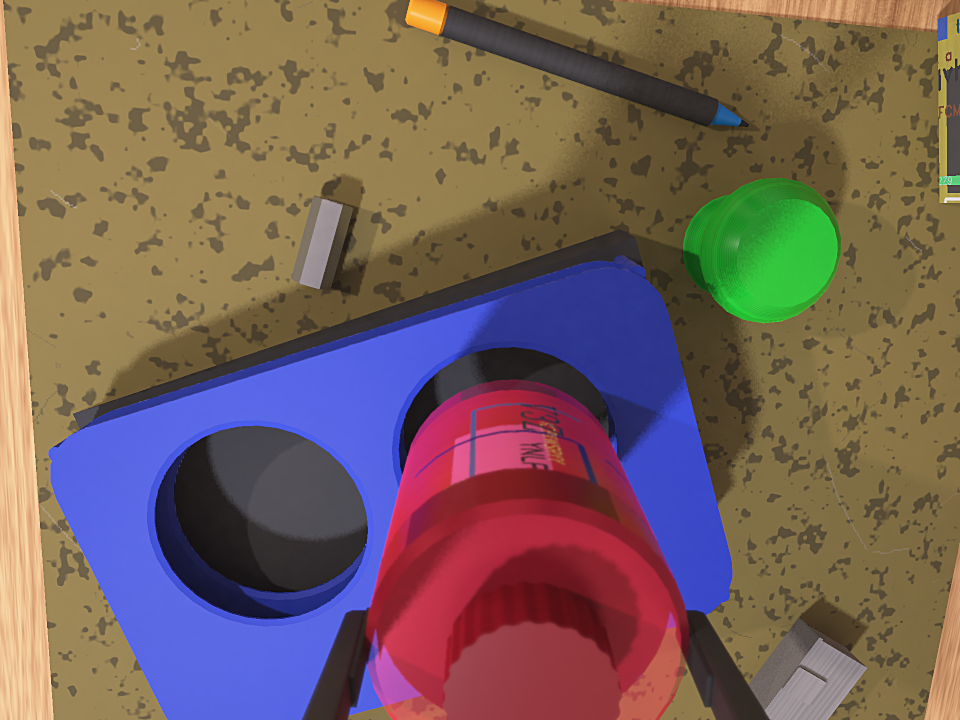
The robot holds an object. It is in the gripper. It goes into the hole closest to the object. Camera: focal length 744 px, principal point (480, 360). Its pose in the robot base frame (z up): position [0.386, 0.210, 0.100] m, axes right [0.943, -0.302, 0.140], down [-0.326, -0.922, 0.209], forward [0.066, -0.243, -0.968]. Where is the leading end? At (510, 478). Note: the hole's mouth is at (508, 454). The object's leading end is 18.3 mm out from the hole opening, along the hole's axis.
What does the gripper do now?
It's lined up and straight, so slide it straight in.
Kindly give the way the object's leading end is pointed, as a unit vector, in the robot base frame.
[0.15, 0.00, -0.99]
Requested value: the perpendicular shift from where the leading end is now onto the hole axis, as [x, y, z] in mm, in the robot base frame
[0.0, 0.0, 0.0]
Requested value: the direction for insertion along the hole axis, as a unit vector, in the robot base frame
[0.15, 0.00, -0.99]
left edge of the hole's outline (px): (399, 464)
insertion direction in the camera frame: [0.00, -0.25, 0.97]
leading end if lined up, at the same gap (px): (510, 478)
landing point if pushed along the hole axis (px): (508, 454)
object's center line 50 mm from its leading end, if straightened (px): (519, 572)
